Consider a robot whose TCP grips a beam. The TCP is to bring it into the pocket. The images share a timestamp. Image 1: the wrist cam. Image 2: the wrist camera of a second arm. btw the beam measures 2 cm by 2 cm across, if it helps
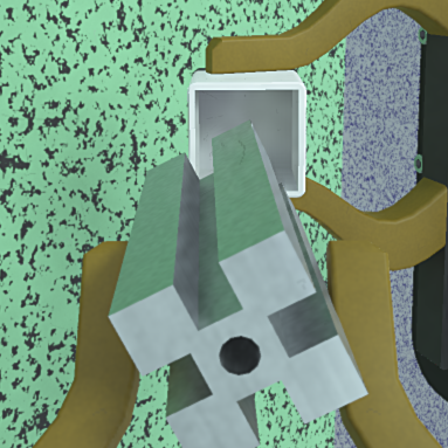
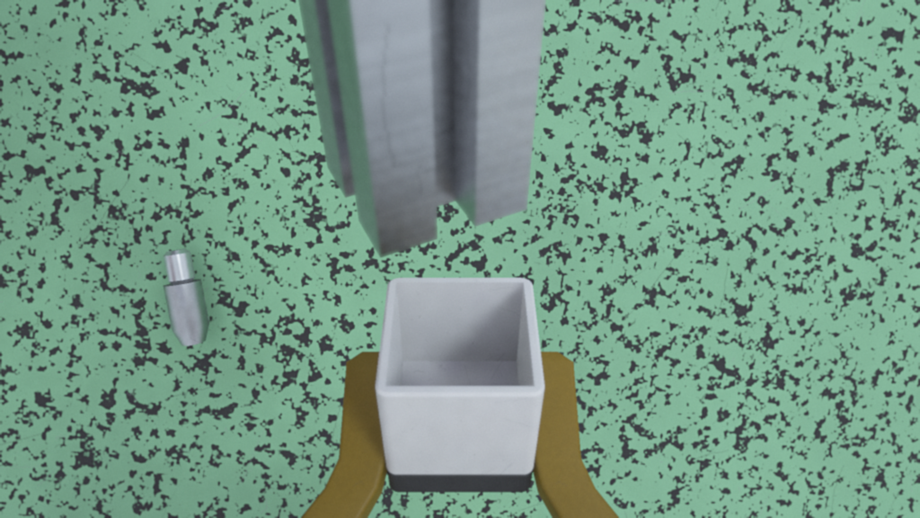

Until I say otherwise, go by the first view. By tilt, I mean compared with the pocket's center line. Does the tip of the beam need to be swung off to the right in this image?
Yes.
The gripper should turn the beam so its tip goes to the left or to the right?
So the tip goes to the right.
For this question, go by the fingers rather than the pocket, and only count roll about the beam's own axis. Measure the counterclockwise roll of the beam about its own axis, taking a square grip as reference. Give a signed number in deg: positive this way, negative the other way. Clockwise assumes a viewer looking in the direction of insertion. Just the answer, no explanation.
26
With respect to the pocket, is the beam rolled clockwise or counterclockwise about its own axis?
Counterclockwise
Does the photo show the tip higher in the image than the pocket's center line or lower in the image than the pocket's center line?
Lower
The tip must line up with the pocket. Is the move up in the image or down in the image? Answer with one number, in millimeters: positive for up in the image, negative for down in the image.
4.9
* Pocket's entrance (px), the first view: (246, 141)
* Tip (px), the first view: (224, 194)
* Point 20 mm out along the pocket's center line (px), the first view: (248, 163)
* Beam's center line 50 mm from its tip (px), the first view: (235, 306)
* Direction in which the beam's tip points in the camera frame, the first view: [-0.02, -0.18, 0.98]
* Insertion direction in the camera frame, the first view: [0.01, -0.18, 0.98]
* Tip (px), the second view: (423, 187)
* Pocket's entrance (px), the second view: (460, 330)
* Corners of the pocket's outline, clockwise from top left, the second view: (396, 282), (523, 282), (534, 386), (385, 386)
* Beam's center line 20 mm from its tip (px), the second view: (416, 45)
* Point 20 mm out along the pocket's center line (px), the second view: (460, 228)
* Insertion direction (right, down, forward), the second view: [0.00, 0.74, 0.67]
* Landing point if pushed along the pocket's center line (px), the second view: (428, 309)
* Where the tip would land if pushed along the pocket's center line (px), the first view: (225, 164)
